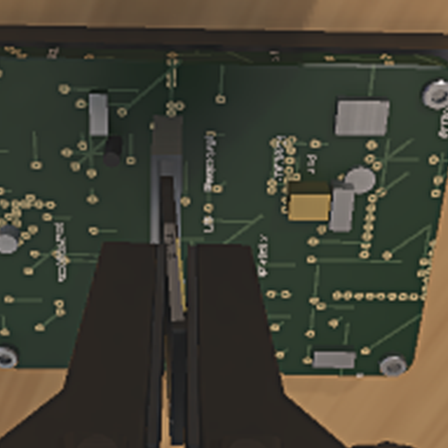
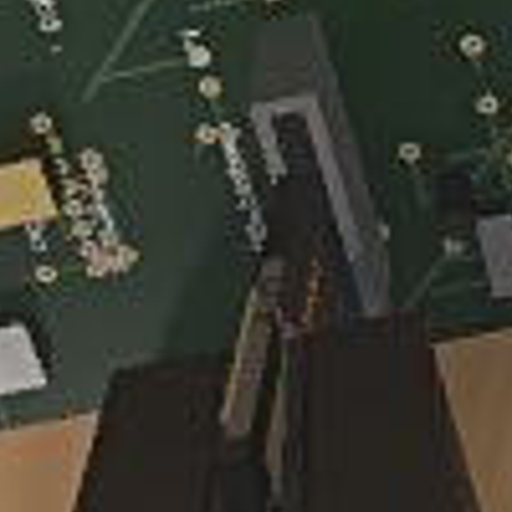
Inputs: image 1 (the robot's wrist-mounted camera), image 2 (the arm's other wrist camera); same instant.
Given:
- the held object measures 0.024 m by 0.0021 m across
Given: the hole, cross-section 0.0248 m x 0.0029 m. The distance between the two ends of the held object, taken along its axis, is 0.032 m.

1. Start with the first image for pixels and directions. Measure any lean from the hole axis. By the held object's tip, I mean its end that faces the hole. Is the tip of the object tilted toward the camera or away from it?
toward
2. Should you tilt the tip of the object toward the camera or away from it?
away
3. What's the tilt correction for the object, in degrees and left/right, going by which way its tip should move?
4.9° right
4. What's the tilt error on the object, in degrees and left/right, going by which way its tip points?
4.9° left
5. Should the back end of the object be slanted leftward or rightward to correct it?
It should be slanted leftward.
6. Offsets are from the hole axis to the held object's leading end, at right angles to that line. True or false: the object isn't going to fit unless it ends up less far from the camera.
False
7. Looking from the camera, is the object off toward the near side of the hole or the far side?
Near side
